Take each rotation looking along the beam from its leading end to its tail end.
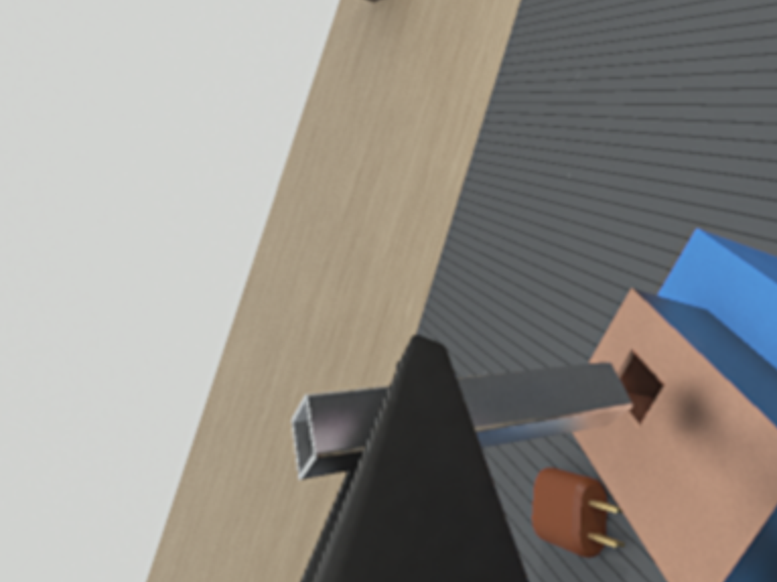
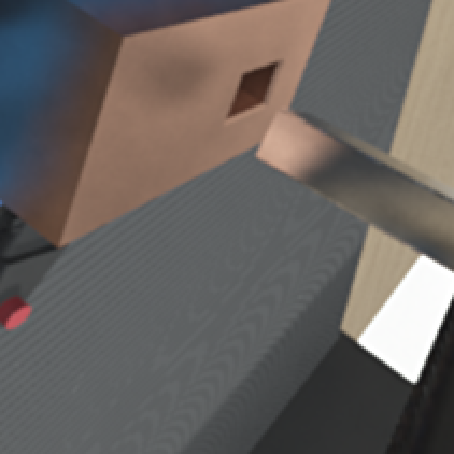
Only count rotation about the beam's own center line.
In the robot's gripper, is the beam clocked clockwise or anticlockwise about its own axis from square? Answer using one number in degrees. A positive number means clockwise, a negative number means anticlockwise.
-22
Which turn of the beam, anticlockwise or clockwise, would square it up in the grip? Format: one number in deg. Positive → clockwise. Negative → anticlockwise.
+22
